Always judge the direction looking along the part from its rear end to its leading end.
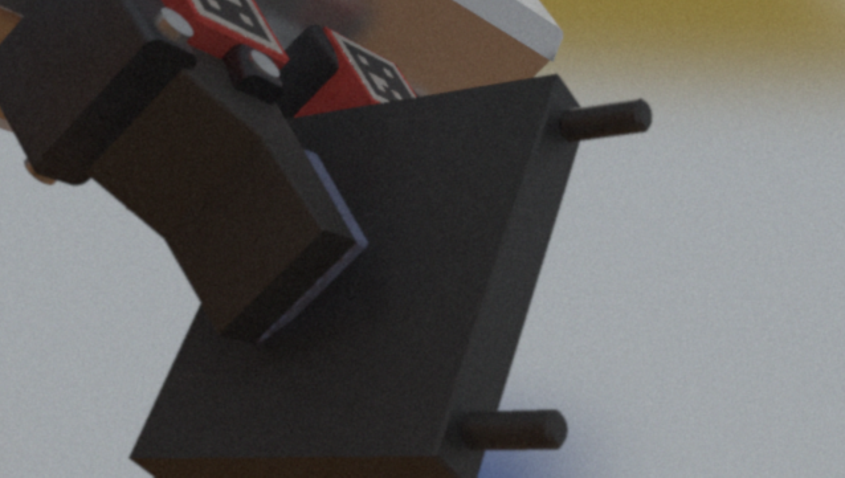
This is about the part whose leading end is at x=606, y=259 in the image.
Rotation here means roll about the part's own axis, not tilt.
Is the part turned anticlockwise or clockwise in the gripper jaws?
Anticlockwise

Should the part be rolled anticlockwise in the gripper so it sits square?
No
